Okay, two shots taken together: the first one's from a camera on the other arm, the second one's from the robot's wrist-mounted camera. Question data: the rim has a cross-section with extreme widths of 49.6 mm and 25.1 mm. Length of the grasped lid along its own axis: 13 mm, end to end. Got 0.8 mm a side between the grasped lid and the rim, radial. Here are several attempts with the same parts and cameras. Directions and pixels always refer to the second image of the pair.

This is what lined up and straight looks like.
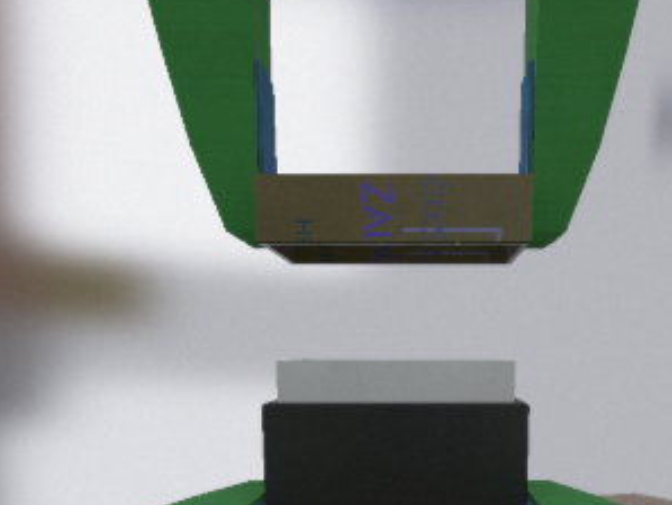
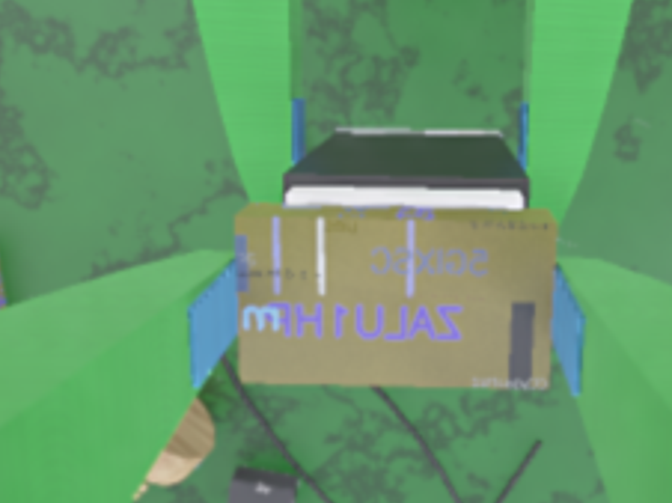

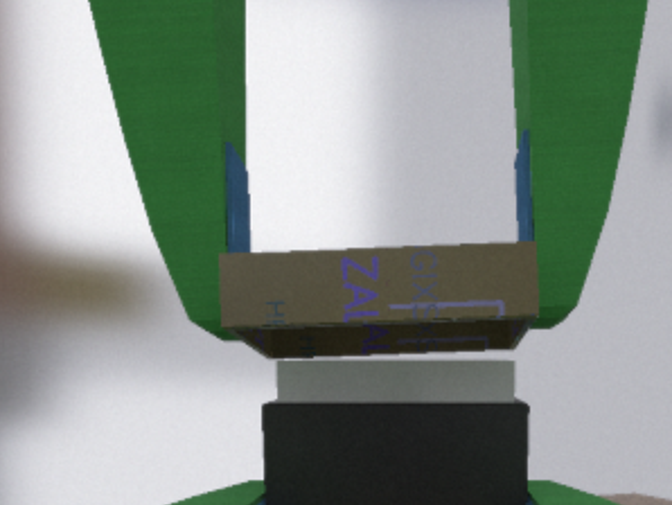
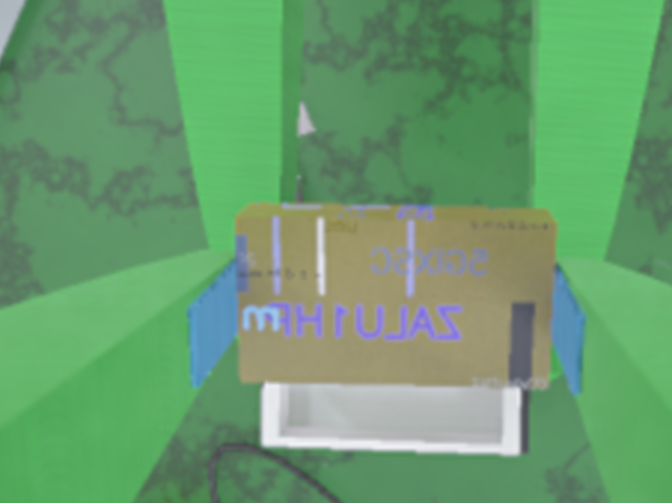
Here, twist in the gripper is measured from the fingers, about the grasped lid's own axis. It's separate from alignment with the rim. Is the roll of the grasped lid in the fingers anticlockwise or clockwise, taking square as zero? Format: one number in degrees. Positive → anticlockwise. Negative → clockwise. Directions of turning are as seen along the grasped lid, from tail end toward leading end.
0
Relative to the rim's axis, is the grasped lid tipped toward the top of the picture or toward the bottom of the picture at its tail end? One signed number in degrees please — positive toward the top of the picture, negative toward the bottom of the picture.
-11
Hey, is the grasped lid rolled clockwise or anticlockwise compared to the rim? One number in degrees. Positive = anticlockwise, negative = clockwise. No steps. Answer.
0
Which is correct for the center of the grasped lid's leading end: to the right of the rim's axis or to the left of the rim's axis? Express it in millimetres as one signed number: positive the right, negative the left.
1.8
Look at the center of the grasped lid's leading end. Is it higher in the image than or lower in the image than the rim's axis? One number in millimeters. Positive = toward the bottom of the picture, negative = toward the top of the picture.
-19.9

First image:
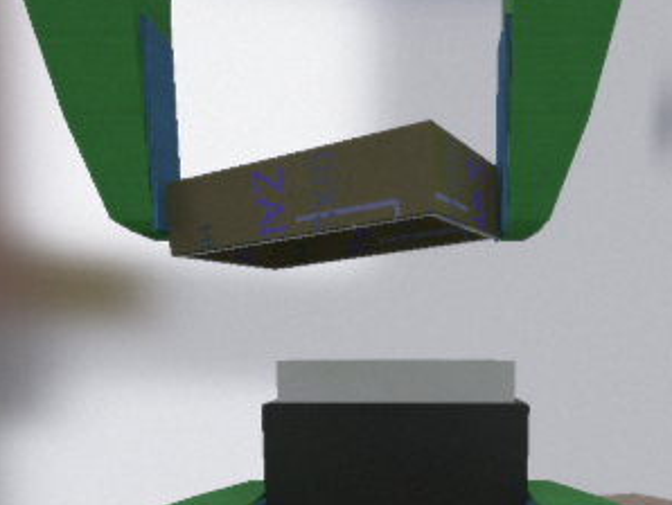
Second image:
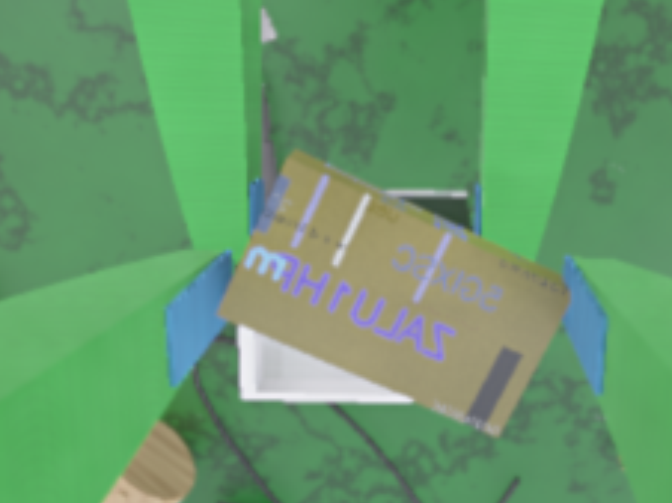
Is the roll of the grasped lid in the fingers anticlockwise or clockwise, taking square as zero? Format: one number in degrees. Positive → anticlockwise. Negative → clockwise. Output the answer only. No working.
-25
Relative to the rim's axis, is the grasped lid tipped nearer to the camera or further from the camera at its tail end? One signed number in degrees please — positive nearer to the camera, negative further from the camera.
1
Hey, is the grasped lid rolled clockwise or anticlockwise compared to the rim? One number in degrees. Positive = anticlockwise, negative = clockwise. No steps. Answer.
-25
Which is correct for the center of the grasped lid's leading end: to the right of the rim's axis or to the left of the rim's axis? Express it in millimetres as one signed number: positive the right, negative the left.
5.3
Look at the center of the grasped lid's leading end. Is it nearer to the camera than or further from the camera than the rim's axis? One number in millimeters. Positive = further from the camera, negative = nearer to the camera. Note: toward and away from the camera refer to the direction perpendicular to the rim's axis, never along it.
-22.5

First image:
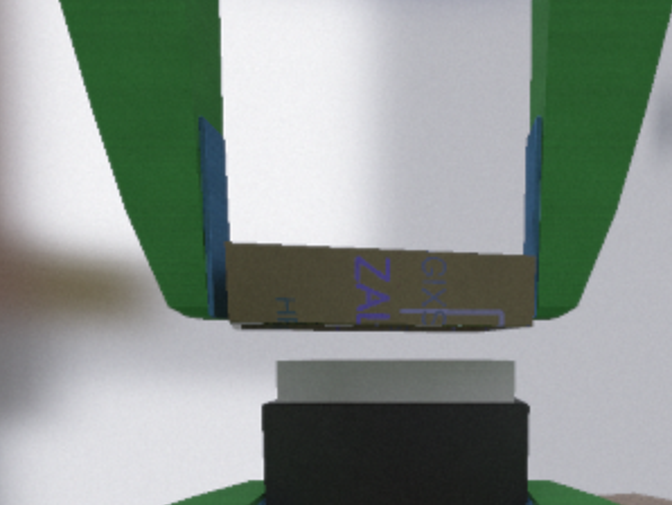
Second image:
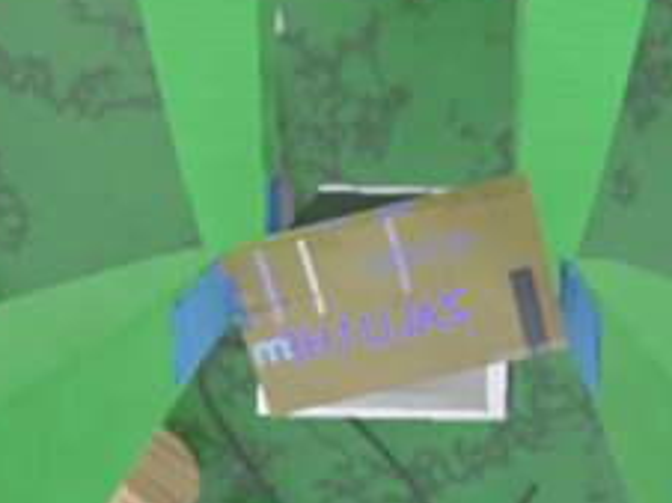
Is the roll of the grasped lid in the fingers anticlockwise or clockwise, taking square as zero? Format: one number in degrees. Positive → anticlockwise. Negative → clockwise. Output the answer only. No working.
16
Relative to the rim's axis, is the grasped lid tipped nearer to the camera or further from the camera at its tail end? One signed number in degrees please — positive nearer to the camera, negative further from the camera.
0
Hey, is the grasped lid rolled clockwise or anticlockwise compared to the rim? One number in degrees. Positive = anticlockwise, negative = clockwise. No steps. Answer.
16
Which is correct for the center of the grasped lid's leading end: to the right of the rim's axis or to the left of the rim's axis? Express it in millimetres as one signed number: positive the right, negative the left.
0.9
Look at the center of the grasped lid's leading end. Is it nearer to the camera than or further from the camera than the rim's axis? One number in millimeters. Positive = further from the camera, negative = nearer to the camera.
-17.6

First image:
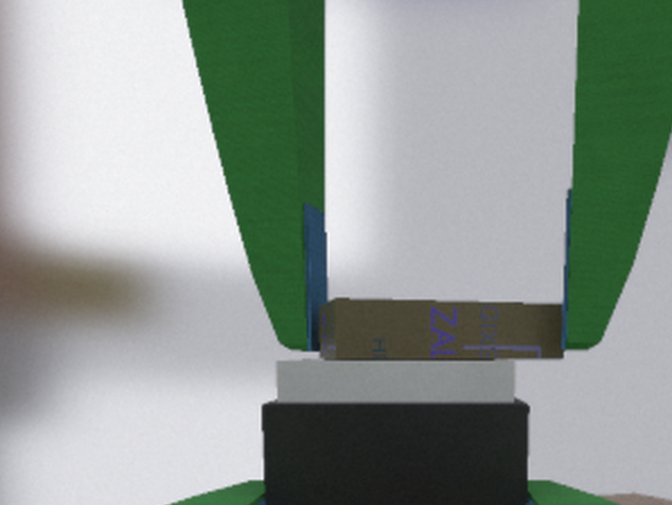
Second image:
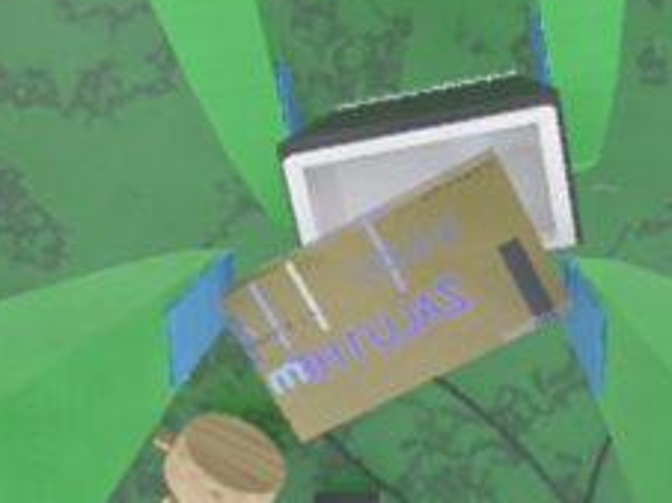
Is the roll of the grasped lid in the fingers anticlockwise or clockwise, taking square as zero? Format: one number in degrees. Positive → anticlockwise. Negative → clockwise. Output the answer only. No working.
29
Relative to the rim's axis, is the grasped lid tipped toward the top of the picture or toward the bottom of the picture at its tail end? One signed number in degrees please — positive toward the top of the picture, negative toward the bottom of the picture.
0
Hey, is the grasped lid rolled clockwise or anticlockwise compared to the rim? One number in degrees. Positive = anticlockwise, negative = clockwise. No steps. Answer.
17
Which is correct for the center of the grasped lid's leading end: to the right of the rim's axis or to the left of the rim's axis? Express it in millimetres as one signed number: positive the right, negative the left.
-6.0
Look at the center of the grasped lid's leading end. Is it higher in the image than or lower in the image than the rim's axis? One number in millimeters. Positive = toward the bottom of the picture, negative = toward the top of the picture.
15.2

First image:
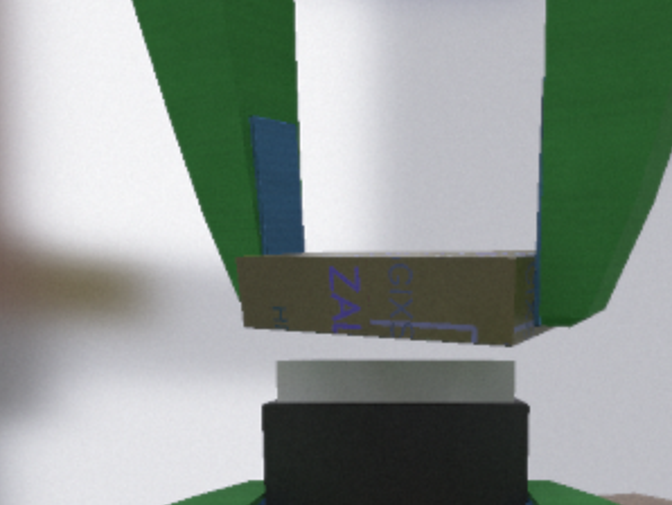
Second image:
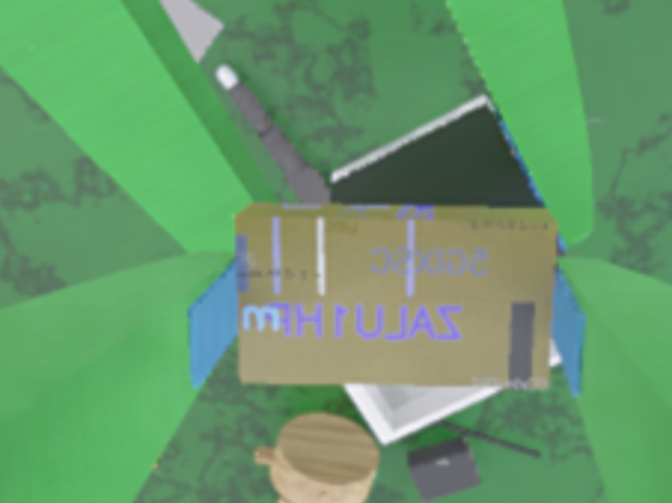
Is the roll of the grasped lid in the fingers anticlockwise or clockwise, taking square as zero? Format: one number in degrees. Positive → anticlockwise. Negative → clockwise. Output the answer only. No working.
0
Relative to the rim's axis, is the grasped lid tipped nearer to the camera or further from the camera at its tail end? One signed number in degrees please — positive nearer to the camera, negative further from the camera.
10
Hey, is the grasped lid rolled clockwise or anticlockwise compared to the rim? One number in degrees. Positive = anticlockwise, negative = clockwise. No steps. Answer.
-28
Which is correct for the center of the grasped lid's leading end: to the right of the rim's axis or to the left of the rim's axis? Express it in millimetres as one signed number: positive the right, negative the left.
-10.5
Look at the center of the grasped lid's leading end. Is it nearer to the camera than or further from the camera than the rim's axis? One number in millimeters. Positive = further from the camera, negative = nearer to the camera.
-19.9
